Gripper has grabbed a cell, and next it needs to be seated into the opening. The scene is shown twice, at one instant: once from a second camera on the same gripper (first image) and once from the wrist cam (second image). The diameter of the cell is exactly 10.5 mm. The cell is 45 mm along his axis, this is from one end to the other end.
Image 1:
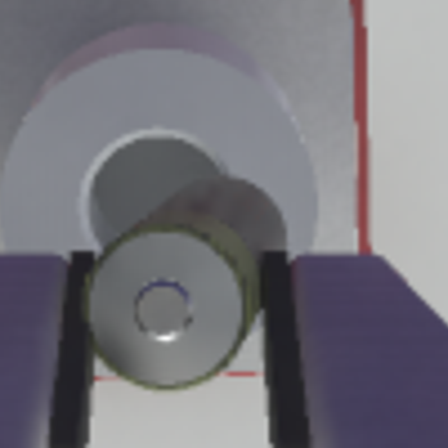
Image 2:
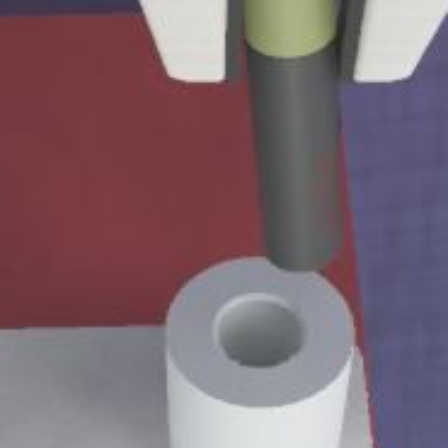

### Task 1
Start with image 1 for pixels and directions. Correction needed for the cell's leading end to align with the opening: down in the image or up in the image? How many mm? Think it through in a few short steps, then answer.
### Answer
Tip at [221, 241], opening at [158, 207]
Gap along the axis ≈ 17.9 mm
Pushed straight in, it lands at [218, 206]
Its miss has a component of 0.7 px up in the image
Scale that way ≈ 11.55 px/mm
Offset = 0.7 / 11.55 = 0.1 mm
Answer: Down, 0.1 mm

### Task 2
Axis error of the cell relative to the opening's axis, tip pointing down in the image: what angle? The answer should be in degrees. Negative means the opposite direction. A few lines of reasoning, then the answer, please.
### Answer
Tip at [221, 241]
30 mm back along its center line: [186, 283]
If it were straight, that would be at [228, 315]
The difference has a component of 31.7 px up in the image
At about 14.69 px/mm, that's 31.7 / 14.69 = 2.2 mm
Its back end leans asin(2.2 / 30) = 4° that way, so its tip points down in the image
Answer: 4

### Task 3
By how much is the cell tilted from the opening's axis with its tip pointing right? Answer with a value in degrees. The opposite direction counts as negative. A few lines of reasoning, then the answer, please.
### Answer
Tip at [221, 241]
30 mm back along its center line: [186, 283]
If it were straight, that would be at [228, 315]
The difference has a component of 42.7 px left
At about 14.93 px/mm, that's 42.7 / 14.93 = 2.9 mm
Its back end leans asin(2.9 / 30) = 6° that way, so its tip points right
Answer: 6
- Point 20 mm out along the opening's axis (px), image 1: [156, 246]
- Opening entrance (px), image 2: [259, 330]
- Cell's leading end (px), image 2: [302, 246]
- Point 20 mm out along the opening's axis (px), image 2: [264, 235]
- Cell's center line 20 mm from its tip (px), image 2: [295, 126]
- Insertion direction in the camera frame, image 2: [0.00, 0.50, 0.87]
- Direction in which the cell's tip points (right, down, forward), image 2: [0.10, 0.56, 0.82]
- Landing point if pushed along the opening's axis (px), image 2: [295, 329]
